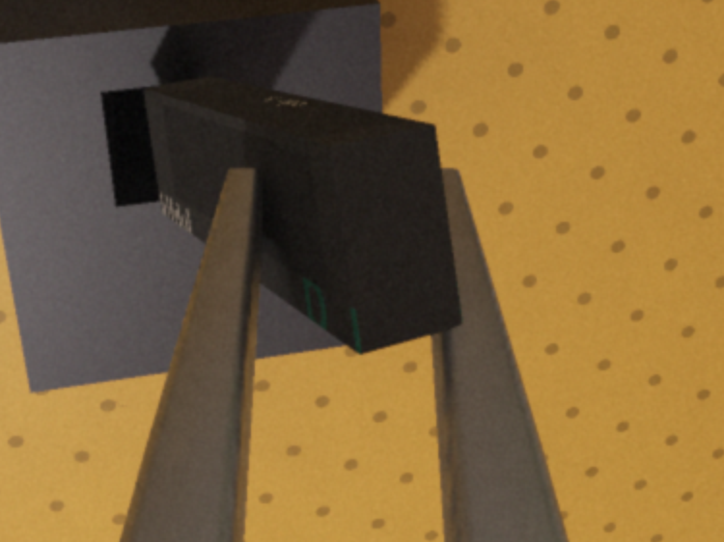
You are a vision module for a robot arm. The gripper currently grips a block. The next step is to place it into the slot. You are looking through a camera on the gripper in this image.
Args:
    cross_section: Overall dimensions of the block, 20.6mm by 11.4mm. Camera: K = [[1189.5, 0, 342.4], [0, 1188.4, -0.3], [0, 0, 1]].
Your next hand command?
Tilt the block's back end 12 degrees to the left and 23 degrees away from the viewer, pivoting on its tip. Move the block 6 mm to the left and 3 mm away from the viewer. Then push it straight in.
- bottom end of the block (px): (186, 143)
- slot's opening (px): (148, 146)
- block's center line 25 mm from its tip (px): (228, 162)
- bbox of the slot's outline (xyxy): [100, 82, 193, 207]
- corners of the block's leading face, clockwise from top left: (143, 88), (210, 76), (228, 198), (161, 212)
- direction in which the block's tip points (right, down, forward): [-0.37, 0.00, 0.93]
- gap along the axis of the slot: 6 mm
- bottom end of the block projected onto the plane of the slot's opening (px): (183, 124)
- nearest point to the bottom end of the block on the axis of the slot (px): (149, 166)
